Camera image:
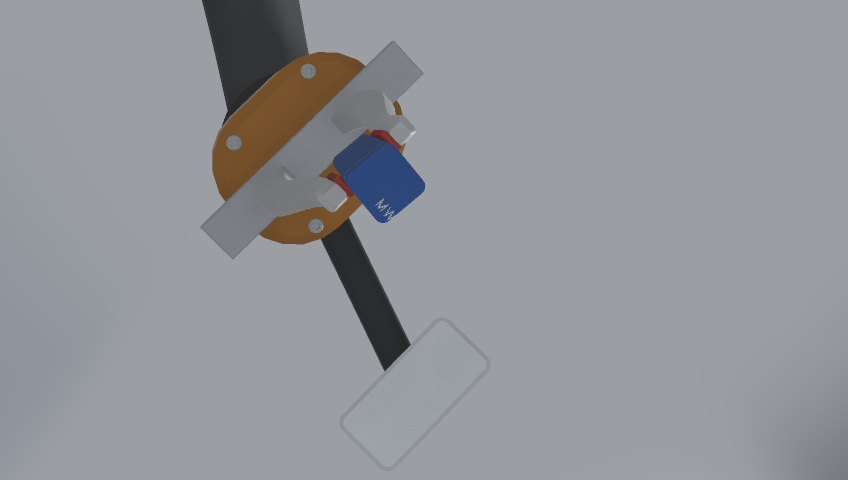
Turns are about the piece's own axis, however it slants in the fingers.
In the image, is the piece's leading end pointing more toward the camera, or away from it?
Toward

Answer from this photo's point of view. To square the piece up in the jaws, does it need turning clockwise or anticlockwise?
Anticlockwise
